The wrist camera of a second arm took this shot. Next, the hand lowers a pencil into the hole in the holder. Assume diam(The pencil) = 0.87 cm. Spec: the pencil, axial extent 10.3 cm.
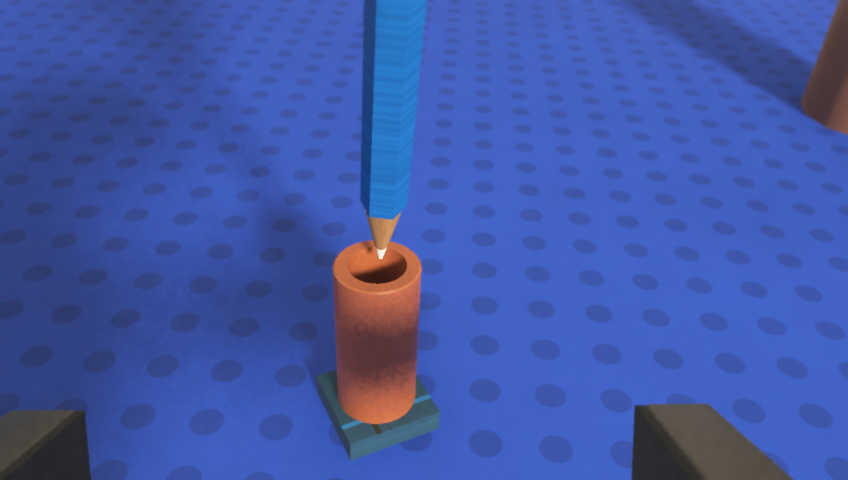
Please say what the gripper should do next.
Swing the pencil's upper end 16° to the far side, pivoting on its leading end. Then guide it straight in.
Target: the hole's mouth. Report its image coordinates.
[377, 264]
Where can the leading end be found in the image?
[380, 257]
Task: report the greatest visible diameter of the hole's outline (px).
60
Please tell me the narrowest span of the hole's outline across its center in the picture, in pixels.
37
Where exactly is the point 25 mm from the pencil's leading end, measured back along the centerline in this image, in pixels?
[385, 173]
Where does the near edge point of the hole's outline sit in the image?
[377, 283]
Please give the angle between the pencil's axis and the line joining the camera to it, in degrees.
37
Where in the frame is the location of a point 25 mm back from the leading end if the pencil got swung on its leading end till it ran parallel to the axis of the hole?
[381, 148]
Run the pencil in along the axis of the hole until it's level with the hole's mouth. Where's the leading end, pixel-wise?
[380, 264]
